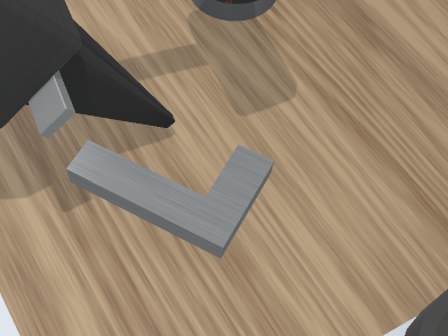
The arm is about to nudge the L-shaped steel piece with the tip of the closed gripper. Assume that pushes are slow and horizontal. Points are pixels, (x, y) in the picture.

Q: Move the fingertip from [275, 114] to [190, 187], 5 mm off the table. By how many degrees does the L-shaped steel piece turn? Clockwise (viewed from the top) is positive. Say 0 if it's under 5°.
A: 0
